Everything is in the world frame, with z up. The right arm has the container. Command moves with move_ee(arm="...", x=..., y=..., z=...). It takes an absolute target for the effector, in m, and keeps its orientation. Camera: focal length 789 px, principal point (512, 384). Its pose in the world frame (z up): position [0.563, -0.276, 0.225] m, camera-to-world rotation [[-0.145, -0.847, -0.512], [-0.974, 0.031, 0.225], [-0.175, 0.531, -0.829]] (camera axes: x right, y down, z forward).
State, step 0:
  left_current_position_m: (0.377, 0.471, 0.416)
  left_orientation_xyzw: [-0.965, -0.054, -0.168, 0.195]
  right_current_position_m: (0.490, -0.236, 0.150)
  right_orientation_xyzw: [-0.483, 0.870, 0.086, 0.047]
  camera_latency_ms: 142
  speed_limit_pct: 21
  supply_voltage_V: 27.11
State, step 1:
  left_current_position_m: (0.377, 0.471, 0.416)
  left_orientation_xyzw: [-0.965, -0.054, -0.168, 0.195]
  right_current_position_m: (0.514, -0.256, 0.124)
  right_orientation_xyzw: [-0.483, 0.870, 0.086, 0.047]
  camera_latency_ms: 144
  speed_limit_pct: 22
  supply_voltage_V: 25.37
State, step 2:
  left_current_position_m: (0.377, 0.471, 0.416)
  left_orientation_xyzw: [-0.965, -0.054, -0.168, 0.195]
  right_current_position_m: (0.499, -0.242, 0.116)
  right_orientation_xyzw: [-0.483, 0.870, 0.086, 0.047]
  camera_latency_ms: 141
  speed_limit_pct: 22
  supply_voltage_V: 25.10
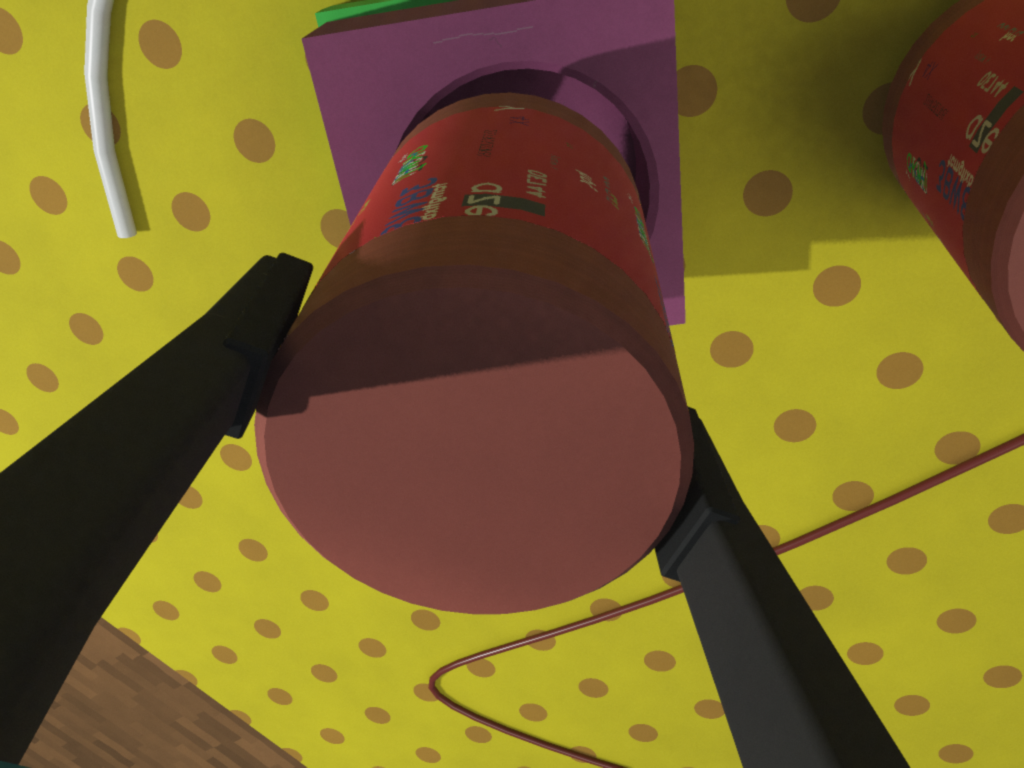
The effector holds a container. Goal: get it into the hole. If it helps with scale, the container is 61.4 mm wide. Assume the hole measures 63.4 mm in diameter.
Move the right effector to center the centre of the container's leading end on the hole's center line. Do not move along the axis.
move_ee(arm="right", x=0.499, y=-0.246, z=0.115)
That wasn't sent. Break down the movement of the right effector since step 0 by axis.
(0.009, -0.006, -0.034)
